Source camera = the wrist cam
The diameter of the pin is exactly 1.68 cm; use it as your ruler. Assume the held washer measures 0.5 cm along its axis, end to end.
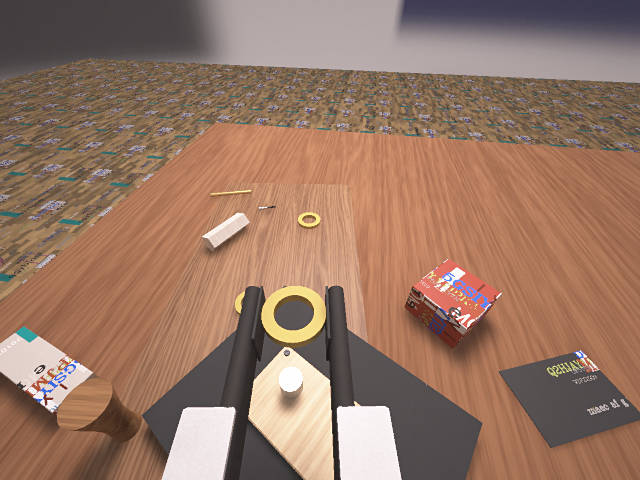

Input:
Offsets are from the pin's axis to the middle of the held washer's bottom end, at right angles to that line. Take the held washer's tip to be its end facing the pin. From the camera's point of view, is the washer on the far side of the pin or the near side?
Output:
The near side
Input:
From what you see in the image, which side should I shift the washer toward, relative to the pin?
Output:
The left
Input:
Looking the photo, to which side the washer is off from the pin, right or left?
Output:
Right
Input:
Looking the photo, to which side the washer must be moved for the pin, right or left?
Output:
Left
